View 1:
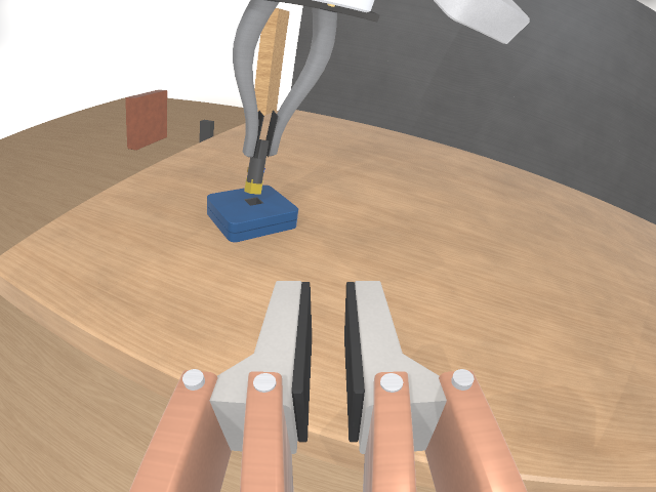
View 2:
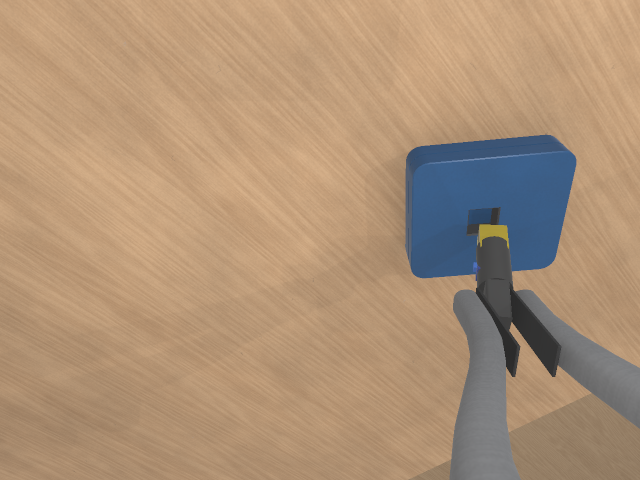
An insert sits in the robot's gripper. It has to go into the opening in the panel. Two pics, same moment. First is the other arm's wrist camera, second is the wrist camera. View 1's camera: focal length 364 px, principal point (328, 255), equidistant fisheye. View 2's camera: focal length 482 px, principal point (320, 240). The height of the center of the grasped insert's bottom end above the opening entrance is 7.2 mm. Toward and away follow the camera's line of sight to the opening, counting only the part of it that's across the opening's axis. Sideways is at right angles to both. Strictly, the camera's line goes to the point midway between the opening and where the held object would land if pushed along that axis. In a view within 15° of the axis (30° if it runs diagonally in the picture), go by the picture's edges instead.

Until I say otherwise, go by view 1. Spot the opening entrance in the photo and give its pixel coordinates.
(253, 201)

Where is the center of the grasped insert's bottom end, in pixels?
(252, 192)

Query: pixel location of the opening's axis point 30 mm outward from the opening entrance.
(256, 166)

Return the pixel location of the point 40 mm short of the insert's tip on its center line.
(260, 143)

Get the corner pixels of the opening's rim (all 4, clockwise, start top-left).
(244, 199), (256, 197), (263, 203), (250, 205)

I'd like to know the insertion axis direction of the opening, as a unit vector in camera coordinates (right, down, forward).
[-0.15, 0.82, 0.55]

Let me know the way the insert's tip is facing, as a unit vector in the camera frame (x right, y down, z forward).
[-0.18, 0.95, 0.26]

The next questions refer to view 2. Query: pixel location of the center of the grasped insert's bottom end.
(491, 233)

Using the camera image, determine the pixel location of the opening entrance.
(483, 221)

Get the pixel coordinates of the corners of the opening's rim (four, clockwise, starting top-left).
(470, 210), (499, 208), (495, 232), (467, 234)

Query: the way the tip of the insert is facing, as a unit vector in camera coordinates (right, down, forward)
[0.19, -0.73, 0.65]

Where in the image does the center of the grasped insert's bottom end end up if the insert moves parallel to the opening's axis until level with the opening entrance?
(486, 223)

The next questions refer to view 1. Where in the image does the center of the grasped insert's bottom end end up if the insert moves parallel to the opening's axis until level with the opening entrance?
(252, 201)

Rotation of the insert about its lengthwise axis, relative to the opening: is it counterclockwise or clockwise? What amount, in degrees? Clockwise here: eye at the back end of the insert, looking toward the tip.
Counterclockwise, 1 deg

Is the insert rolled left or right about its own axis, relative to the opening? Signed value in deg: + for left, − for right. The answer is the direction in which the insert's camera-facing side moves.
-1

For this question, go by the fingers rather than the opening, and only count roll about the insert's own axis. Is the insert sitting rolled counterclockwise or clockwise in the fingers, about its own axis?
Counterclockwise

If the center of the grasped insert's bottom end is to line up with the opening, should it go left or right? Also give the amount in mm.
Right, 1.4 mm

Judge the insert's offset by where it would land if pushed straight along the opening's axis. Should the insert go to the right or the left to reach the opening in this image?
The right

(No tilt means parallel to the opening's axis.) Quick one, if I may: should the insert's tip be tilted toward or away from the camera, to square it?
Away

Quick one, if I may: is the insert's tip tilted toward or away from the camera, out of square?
Toward

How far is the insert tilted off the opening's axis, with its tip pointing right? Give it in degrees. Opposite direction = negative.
-5

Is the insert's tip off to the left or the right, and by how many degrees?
The left, 5°
